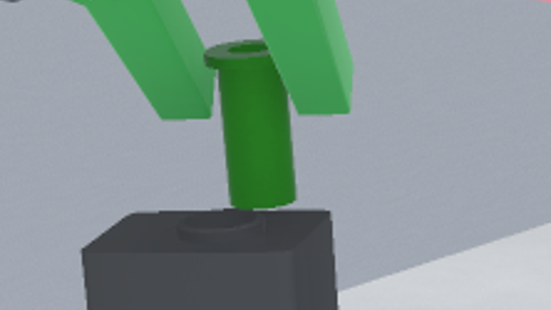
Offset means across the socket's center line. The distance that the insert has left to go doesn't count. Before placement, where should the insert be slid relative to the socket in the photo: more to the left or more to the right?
It should be slid more to the left.
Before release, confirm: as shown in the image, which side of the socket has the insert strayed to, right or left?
Right
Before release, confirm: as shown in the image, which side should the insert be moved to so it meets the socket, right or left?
Left
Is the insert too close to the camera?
No.
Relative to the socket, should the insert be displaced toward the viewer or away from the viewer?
Toward the viewer
